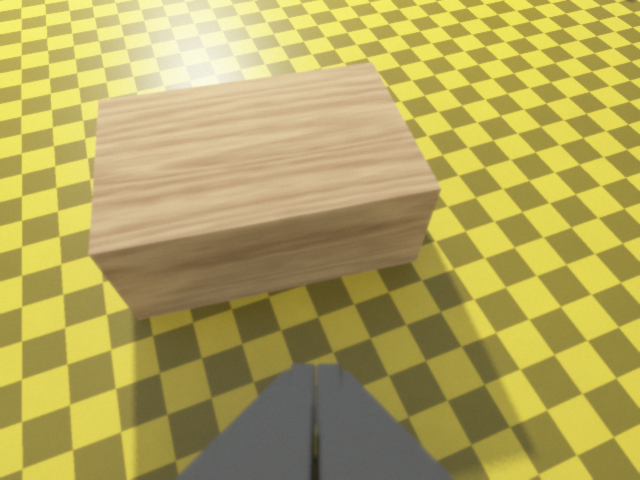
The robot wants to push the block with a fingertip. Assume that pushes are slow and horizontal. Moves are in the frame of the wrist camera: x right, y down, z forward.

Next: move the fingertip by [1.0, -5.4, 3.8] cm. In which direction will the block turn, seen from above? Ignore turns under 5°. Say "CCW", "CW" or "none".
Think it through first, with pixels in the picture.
The push goes from [315, 393] to [346, 185].
In the picture, it goes mostly up.
The center of mass is at [262, 183].
The push's line passes right of the center of mass.
Pushing up, right of the center of mass, turns it counterclockwise.
Answer: CCW

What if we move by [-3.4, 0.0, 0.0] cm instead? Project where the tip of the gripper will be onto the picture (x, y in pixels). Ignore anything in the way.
[172, 393]

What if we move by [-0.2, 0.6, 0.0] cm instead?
[309, 418]
